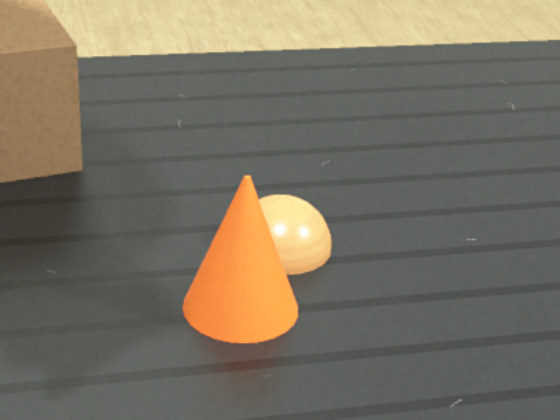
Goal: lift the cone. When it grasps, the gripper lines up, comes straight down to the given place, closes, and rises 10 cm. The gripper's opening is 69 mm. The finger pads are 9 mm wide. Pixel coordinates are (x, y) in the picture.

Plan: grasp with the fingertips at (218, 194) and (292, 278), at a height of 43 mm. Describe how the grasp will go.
It's held firmly, and lifts cleanly.
